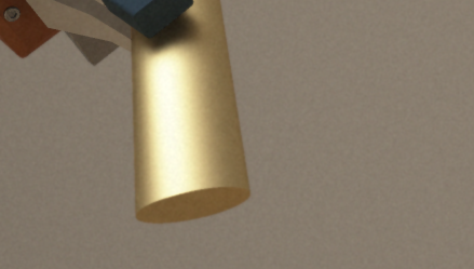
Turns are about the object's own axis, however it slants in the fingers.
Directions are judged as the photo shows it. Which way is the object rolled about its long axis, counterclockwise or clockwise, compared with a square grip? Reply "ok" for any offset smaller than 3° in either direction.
Clockwise
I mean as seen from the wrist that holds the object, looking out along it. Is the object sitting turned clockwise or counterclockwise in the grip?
Counterclockwise
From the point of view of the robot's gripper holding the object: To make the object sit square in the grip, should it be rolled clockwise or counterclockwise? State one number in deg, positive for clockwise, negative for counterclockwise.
16
